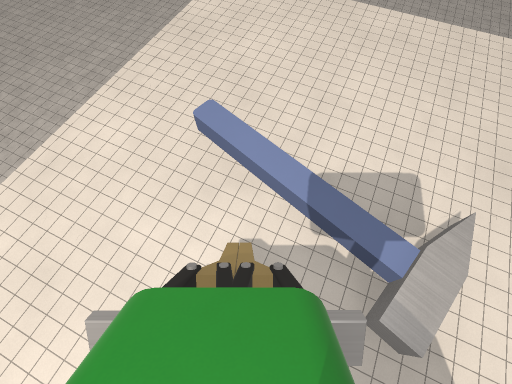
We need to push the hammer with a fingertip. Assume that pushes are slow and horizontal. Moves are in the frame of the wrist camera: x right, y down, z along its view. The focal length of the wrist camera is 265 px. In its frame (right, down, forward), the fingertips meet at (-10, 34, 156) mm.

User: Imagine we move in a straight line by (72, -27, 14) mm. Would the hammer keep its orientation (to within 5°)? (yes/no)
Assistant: no

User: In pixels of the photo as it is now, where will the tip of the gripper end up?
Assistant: (353, 203)

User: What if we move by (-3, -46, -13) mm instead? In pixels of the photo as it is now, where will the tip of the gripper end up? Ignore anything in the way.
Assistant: (231, 170)
